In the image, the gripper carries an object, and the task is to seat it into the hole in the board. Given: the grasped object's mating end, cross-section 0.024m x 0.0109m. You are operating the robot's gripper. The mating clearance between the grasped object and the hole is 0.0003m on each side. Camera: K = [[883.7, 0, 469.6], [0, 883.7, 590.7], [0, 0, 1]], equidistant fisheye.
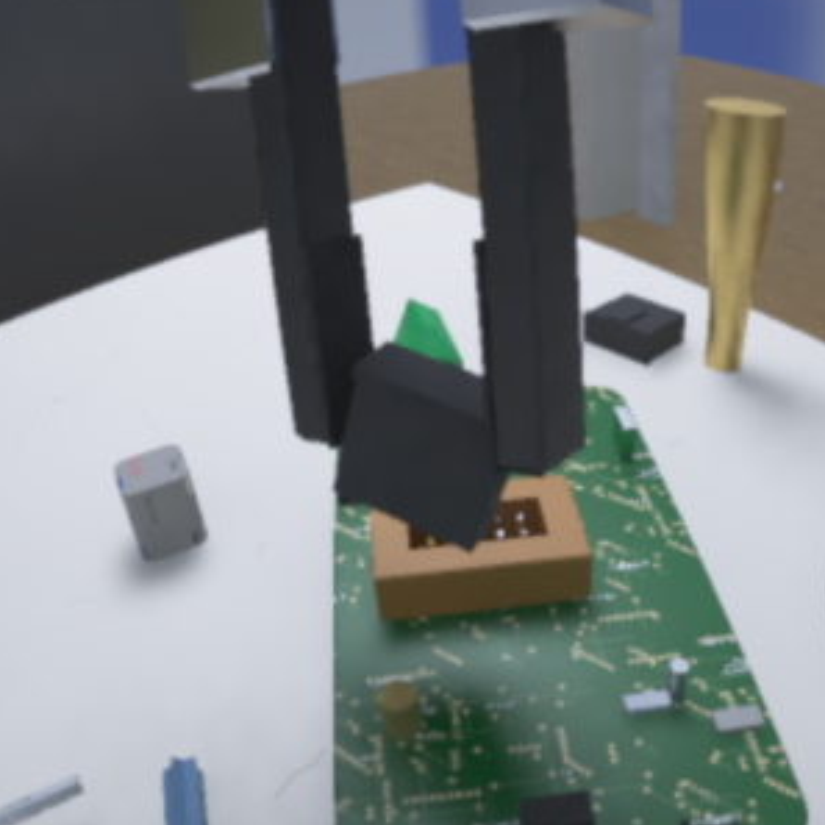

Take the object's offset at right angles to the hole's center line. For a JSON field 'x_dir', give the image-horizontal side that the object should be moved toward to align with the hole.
right
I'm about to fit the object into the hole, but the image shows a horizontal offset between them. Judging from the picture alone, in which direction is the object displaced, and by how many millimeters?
Left, 10.1 mm.
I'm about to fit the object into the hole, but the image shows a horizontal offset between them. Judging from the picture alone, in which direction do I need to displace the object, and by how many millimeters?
Right, 10.1 mm.
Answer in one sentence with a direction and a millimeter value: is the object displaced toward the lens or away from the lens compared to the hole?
It is displaced 12.7 mm toward the lens.
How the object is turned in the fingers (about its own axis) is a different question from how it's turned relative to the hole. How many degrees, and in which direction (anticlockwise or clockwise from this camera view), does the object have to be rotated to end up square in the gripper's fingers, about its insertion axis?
15°, clockwise
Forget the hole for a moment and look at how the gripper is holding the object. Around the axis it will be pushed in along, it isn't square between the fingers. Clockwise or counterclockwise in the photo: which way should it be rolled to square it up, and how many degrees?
clockwise, 15 degrees
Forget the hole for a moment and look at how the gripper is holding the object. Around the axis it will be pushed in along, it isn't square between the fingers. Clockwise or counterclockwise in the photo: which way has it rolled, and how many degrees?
counterclockwise, 15 degrees
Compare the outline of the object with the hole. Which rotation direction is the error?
Clockwise
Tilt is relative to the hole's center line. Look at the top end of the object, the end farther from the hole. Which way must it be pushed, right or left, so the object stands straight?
Left
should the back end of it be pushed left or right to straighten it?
left
